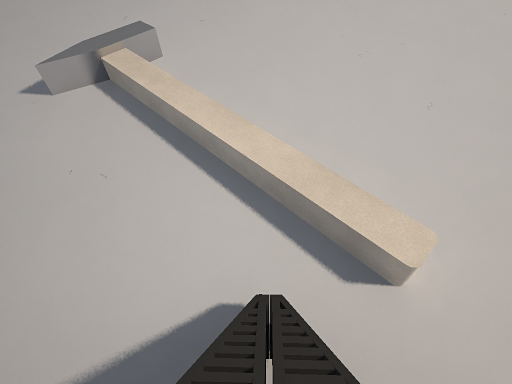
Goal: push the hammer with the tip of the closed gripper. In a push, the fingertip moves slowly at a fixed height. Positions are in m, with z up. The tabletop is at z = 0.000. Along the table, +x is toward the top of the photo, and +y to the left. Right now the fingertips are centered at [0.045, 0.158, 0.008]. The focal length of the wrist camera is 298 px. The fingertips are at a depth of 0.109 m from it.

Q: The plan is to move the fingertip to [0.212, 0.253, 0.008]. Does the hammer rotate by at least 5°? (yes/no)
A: yes
